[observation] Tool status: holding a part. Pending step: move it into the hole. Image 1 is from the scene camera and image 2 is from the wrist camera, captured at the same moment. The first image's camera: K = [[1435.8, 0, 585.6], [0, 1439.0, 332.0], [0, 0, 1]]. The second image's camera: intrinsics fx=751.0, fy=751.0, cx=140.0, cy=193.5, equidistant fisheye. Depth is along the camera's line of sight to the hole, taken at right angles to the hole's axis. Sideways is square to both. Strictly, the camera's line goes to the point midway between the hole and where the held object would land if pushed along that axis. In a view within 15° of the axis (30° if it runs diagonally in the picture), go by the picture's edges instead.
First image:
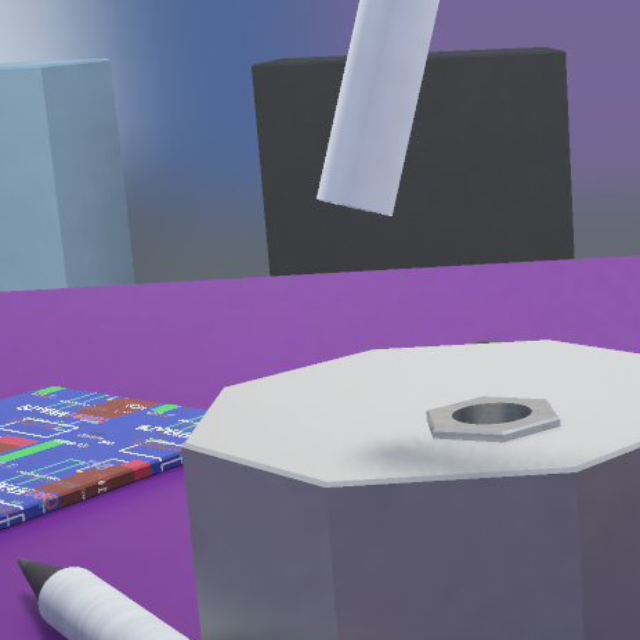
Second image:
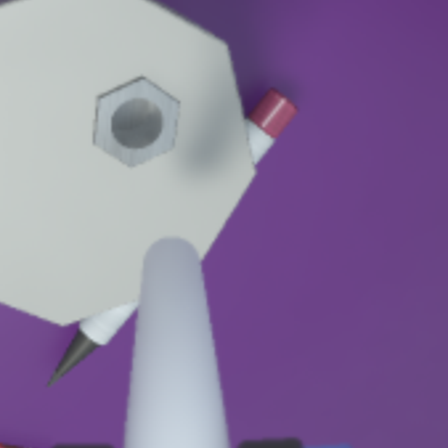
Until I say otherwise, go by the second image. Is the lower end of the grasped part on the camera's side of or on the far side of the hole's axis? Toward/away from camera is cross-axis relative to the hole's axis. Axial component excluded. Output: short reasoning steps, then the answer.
The second image: tip at (171, 264), hole at (137, 123)
The first image: tip at (354, 207), hole at (491, 413)
Let g be the gap along the axis, d the offset away from the second image's camera, and s the offset to the right in the second image
s ≈ -8.8 mm
In the second image it looks 29.4 mm out along the axis: 0.36 g + 0.93 d + 0.06 s = 29.4
In the first image it looks 34.4 mm out along the axis: 0.96 g - 0.05 d - 0.26 s = 34.4
Solving: g = 34.4 mm, d = 18.9 mm
So: Far side

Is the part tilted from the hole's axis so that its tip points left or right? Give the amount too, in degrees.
Right, 6°

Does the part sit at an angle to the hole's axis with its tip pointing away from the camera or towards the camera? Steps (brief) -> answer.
Tip at (171, 264)
50 mm back along its center line: (174, 355)
If it were straight, that would be at (244, 409)
The difference has a component of 70.9 px towards the camera
At about 4.78 px/mm, that's 70.9 / 4.78 = 14.8 mm
Its back end leans asin(14.8 / 50) = 17° that way, so its tip points away from the camera
So: Away
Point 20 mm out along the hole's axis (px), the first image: (485, 293)
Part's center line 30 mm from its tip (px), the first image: (394, 24)
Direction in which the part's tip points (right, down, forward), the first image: [-0.22, 0.98, 0.03]
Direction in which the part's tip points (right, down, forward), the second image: [0.03, -0.19, 0.98]
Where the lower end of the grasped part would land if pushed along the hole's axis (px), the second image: (140, 201)
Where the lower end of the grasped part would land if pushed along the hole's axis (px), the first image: (370, 412)
